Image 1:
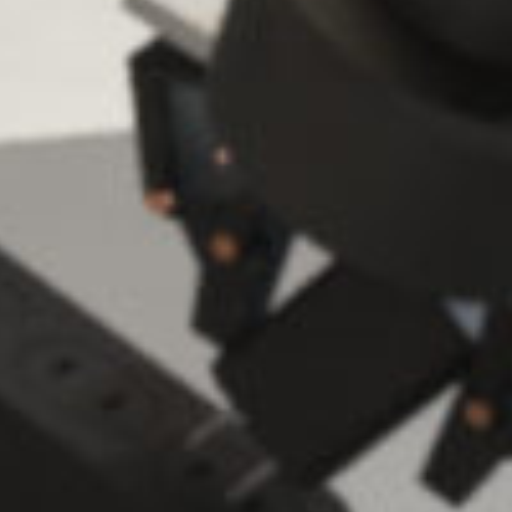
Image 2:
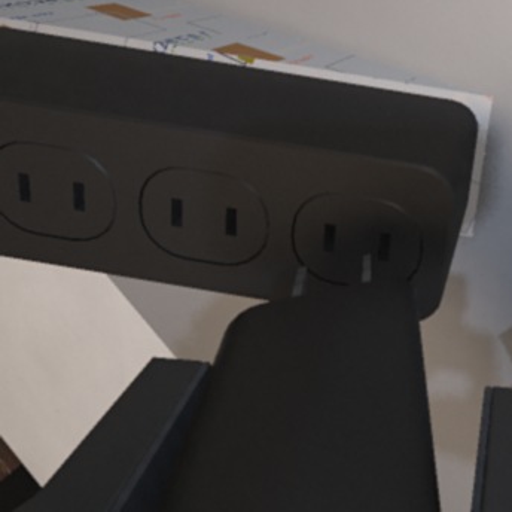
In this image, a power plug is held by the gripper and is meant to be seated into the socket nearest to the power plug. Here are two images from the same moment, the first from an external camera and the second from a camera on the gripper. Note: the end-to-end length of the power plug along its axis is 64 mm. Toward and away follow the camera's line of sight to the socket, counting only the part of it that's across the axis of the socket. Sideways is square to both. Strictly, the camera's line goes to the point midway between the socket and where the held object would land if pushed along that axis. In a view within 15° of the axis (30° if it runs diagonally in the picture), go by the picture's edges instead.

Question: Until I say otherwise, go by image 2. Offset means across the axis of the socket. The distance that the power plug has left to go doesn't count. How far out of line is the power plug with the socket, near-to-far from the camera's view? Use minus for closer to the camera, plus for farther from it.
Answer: +4.4 mm
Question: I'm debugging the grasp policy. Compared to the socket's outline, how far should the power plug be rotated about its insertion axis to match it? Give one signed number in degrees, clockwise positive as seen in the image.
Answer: 4°
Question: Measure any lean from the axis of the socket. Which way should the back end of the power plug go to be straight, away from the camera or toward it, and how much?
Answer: Away from the camera, 15 degrees.
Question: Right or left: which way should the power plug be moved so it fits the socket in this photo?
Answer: right
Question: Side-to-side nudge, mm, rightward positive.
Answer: 0.7 mm
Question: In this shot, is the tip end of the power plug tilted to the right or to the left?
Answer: It's tilted to the left.
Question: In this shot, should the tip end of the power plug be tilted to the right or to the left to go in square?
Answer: It should be tilted to the right.
